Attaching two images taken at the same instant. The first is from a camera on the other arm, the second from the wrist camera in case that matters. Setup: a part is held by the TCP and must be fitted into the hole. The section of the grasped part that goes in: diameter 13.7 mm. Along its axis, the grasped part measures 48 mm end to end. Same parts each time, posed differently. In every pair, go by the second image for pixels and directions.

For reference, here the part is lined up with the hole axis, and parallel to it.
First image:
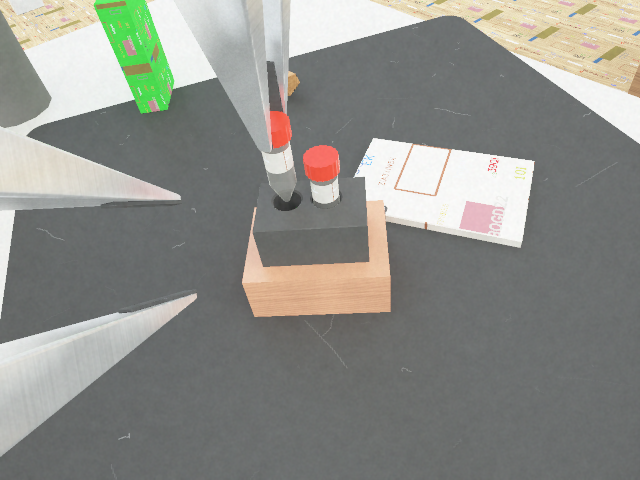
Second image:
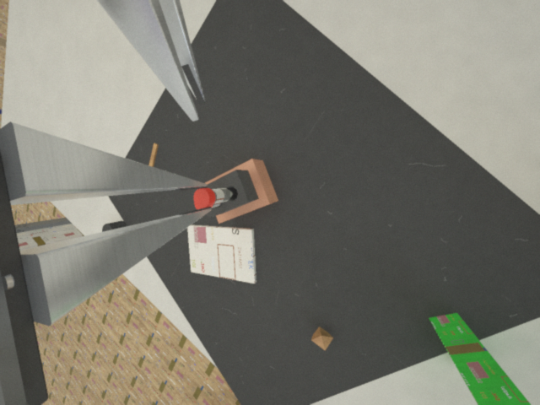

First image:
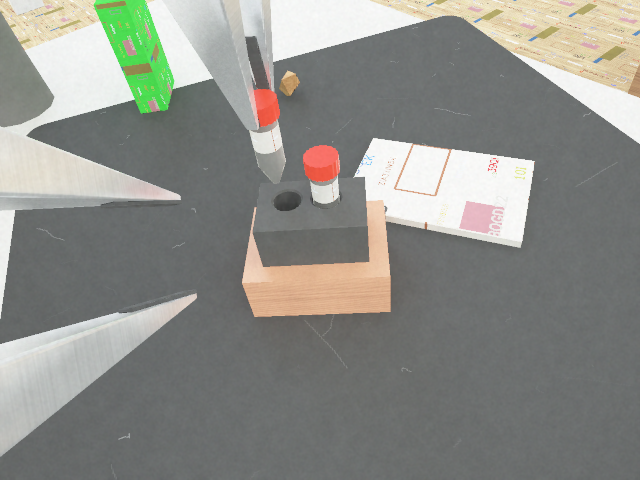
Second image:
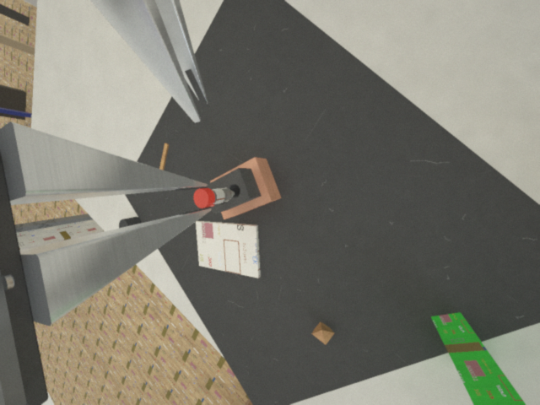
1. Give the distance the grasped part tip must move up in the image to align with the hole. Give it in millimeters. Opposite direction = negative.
2
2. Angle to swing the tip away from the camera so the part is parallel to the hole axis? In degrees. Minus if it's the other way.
0
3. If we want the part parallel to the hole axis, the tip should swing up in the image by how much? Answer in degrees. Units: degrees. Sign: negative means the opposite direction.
0
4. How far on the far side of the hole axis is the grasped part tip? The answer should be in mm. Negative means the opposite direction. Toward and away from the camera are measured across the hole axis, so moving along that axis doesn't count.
-5
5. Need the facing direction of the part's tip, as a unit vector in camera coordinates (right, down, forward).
[0.45, -0.10, 0.89]
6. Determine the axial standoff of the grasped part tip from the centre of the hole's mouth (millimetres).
10

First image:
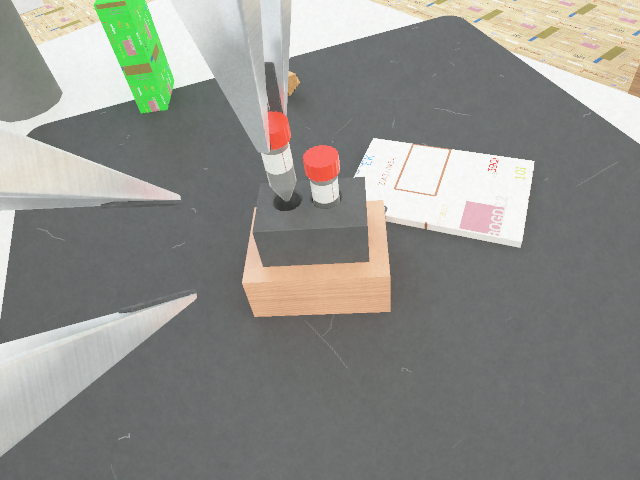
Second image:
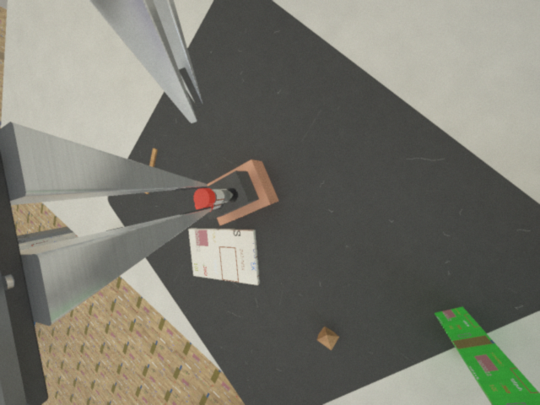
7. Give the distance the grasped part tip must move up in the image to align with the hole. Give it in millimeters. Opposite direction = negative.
0
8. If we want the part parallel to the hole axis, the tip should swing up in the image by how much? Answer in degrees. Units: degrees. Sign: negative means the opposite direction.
2
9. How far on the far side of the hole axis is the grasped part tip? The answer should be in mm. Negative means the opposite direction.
0
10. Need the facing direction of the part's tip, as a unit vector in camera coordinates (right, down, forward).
[0.39, -0.06, 0.92]
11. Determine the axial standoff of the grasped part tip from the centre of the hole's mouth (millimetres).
1

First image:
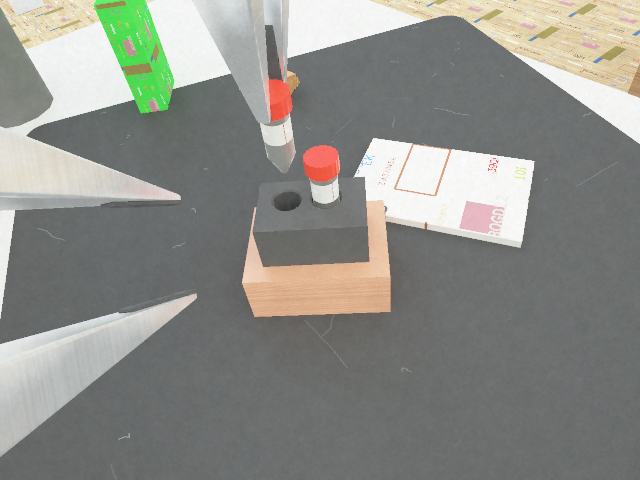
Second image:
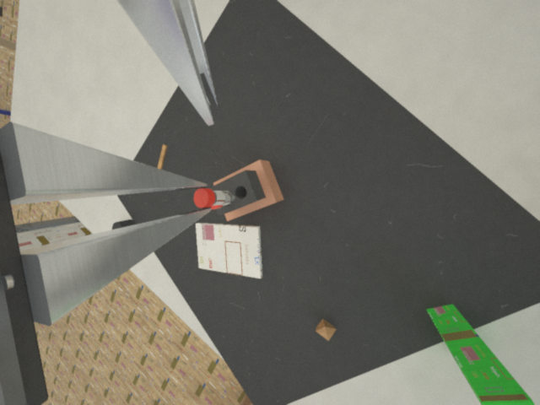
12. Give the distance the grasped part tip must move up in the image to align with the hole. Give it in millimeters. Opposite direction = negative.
4
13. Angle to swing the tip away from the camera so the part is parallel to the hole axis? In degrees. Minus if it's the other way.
3
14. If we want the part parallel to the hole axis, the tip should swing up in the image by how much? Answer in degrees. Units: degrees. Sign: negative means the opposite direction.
6
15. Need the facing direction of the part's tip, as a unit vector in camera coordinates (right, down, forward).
[0.46, 0.01, 0.89]
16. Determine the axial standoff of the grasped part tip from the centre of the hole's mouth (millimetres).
16

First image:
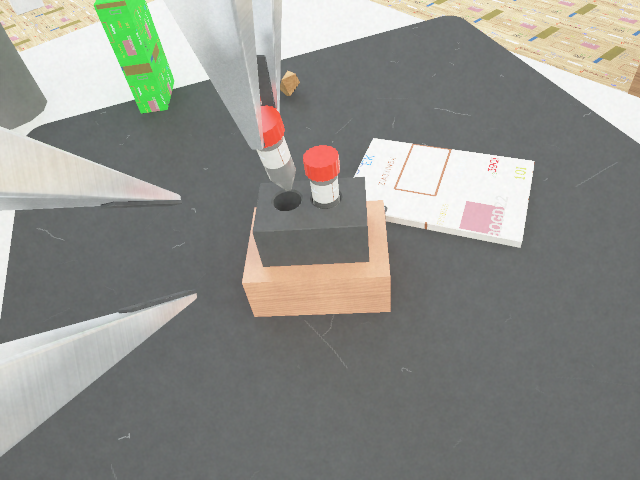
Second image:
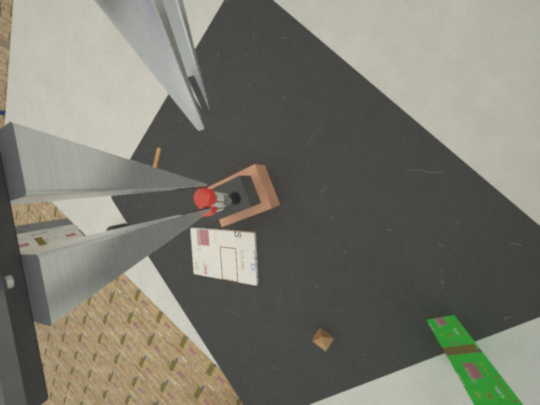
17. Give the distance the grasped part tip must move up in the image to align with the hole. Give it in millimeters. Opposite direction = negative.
2
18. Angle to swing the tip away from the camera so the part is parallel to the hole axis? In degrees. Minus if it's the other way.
-4
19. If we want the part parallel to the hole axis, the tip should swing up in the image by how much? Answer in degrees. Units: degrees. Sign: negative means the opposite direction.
10
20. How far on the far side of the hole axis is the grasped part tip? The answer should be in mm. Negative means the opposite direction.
2
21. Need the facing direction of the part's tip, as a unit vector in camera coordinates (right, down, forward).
[0.36, 0.10, 0.93]
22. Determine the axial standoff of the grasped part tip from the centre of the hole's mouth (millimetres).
7

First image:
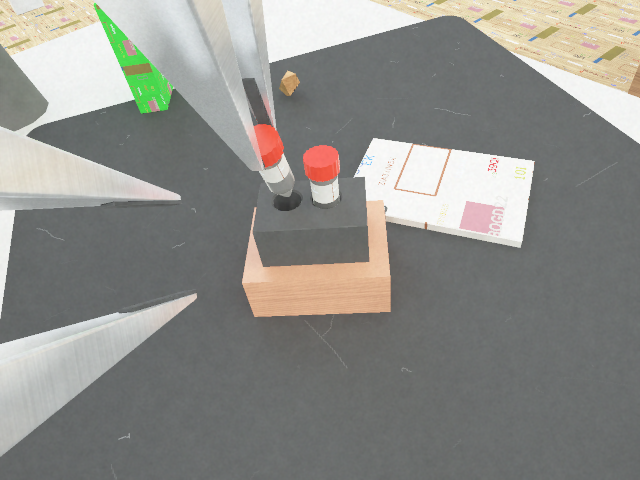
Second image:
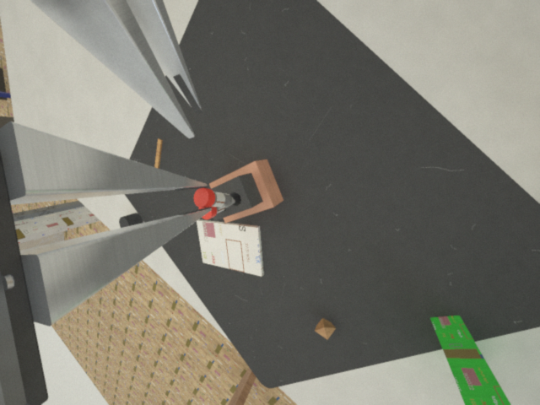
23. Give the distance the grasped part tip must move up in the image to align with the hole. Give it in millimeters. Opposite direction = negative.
2
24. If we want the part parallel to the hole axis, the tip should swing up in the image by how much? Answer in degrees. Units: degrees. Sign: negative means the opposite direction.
18
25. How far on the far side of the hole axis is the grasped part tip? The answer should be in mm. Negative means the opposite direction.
1
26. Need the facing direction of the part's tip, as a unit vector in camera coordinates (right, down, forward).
[0.46, 0.10, 0.88]
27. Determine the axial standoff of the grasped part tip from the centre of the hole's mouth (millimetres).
2
